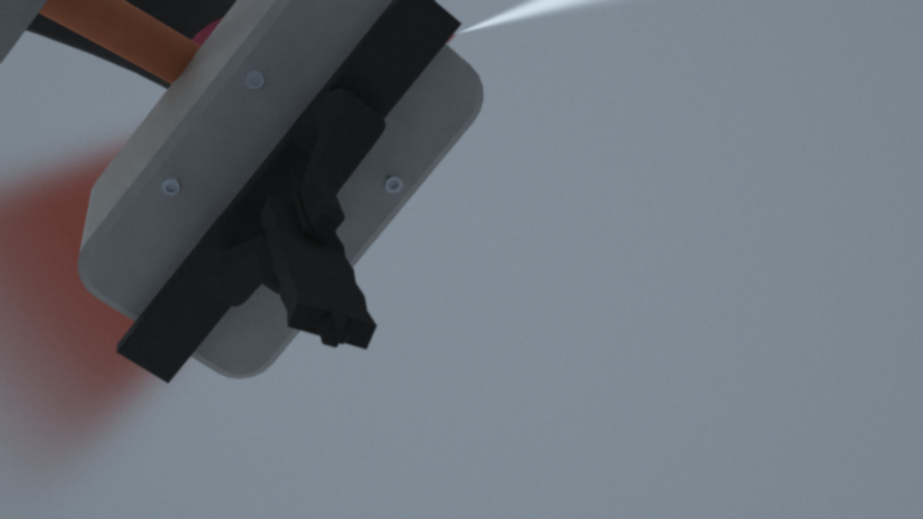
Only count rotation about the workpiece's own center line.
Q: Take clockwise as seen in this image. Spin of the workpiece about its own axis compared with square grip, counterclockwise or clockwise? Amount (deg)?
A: counterclockwise, 17.2°

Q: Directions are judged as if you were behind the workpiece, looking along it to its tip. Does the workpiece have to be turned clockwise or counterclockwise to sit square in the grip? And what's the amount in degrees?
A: counterclockwise, 17.2°

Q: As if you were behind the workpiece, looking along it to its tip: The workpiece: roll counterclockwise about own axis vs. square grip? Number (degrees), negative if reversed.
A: -17.2

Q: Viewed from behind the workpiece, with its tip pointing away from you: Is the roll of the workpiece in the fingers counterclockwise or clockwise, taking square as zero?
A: clockwise
